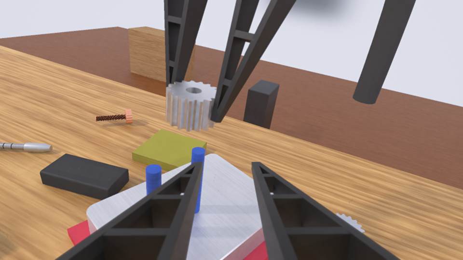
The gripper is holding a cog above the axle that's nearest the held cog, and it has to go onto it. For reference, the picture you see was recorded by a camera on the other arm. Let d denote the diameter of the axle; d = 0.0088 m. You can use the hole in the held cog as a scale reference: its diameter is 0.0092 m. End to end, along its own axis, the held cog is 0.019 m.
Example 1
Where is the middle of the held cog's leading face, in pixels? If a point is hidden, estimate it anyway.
(191, 119)
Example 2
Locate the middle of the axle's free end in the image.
(198, 150)
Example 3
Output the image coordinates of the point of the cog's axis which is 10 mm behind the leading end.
(192, 104)
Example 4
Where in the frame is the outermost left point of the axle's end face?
(191, 150)
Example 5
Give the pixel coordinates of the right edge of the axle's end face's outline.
(205, 151)
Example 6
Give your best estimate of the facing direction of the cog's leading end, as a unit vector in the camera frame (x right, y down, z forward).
[-0.15, 0.85, 0.50]
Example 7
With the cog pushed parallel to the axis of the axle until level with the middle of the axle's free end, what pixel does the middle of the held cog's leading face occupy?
(189, 151)
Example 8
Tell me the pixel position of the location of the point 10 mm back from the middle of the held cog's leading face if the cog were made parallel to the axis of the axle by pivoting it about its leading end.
(192, 103)
